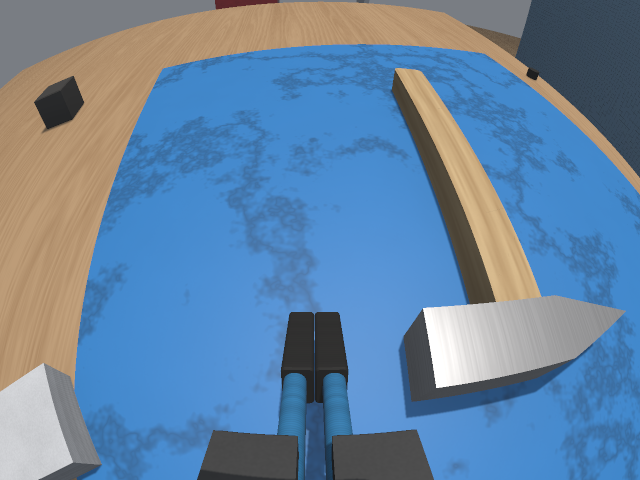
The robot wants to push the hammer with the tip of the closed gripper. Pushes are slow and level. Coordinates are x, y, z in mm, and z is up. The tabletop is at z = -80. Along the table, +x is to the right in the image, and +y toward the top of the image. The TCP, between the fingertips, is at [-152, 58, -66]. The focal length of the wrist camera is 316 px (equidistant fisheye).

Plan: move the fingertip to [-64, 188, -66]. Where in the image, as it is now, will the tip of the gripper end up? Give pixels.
[449, 133]

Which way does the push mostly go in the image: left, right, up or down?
up

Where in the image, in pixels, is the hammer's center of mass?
[506, 312]

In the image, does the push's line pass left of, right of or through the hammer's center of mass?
Left of it

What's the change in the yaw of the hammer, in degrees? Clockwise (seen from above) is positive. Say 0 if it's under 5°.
13

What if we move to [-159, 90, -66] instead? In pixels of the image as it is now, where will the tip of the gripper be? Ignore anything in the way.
[296, 254]
